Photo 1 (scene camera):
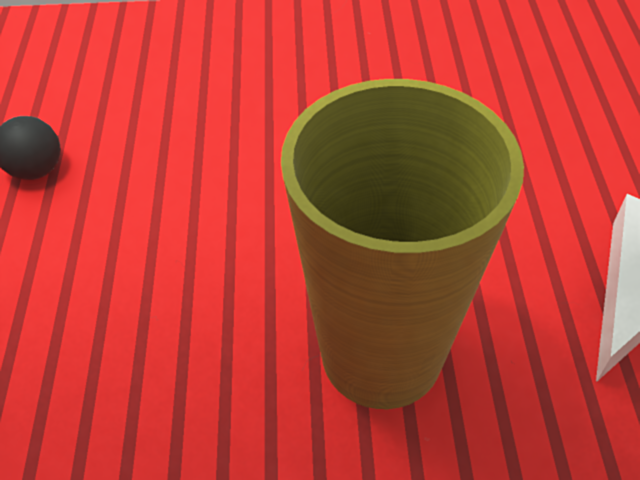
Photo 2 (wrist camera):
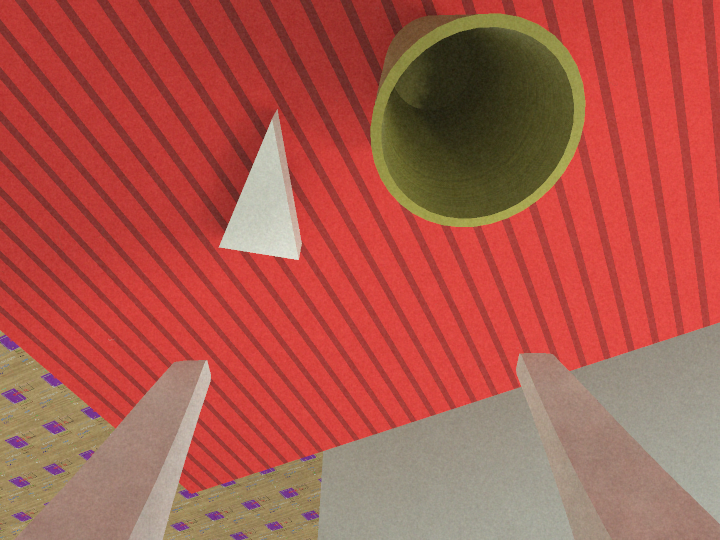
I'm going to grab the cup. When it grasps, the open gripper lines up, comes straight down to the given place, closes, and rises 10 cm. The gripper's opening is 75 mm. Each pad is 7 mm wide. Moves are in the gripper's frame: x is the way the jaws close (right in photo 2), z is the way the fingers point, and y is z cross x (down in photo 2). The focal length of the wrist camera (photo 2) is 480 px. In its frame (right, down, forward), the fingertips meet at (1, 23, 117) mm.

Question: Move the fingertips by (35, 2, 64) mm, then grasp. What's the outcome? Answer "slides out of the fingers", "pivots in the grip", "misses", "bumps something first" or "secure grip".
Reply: misses
